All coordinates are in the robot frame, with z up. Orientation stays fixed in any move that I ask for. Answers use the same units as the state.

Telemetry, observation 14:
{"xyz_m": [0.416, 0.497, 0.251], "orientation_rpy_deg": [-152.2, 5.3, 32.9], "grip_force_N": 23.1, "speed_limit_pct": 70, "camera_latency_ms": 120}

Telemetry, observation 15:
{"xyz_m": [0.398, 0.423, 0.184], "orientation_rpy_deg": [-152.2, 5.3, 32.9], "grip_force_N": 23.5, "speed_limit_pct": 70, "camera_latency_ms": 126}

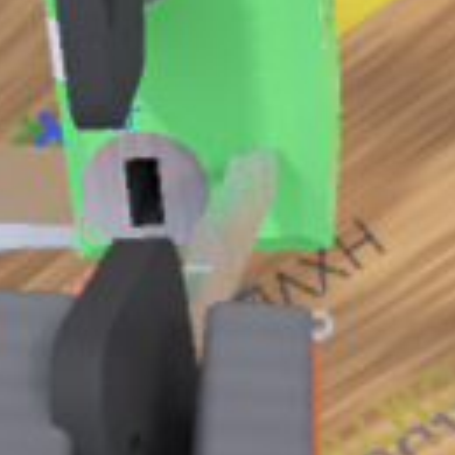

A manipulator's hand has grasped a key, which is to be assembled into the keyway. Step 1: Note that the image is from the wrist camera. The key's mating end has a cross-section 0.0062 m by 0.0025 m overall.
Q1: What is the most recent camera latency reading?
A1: 126 ms
